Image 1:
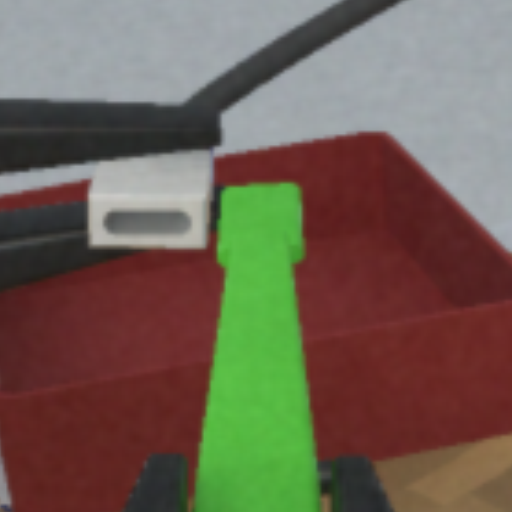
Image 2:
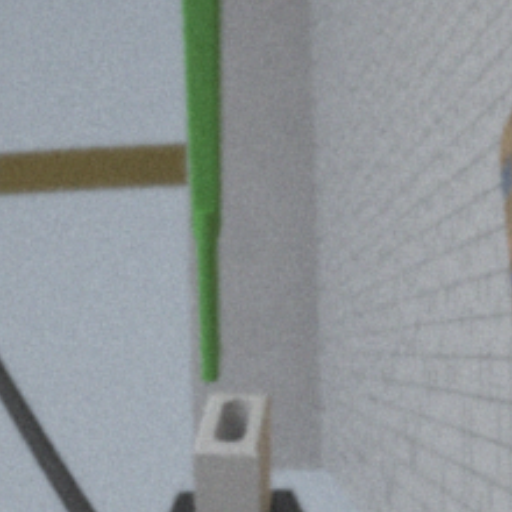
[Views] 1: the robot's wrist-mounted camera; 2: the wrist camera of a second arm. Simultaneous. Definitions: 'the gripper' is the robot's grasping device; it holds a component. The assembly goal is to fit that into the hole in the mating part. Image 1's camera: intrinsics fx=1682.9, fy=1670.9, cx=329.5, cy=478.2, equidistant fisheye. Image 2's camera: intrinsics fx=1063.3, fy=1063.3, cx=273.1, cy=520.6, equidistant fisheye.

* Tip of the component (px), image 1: (261, 192)
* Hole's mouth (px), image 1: (147, 222)
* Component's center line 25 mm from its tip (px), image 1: (260, 284)
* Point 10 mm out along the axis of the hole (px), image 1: (140, 258)
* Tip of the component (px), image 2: (212, 367)
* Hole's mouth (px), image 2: (233, 420)
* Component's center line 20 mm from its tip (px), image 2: (206, 181)
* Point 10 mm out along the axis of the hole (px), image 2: (231, 321)
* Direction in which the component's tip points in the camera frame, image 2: [0.00, 0.85, 0.53]
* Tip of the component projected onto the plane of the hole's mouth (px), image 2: (212, 369)
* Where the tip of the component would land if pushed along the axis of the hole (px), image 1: (261, 191)

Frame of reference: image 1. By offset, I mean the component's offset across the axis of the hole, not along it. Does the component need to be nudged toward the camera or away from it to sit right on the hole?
Away from it

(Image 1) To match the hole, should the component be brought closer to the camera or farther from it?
Farther
